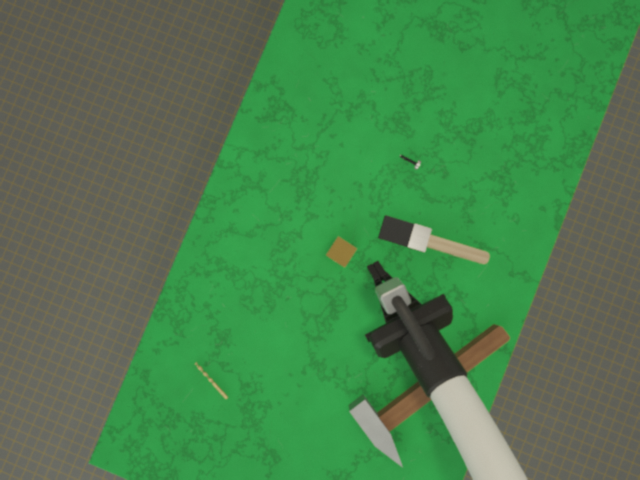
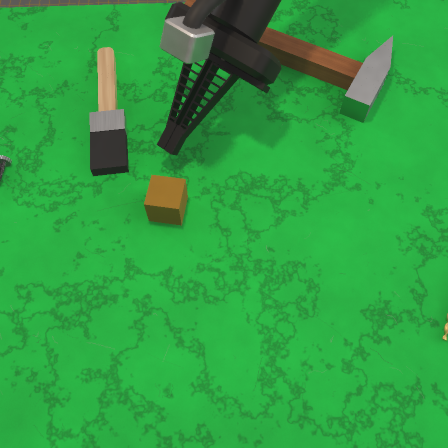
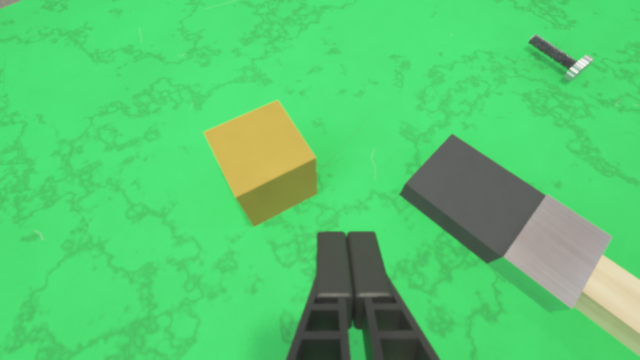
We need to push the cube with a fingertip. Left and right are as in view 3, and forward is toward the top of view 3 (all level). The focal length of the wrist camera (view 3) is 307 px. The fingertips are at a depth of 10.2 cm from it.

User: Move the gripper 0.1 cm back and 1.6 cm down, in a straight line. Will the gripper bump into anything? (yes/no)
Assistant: no
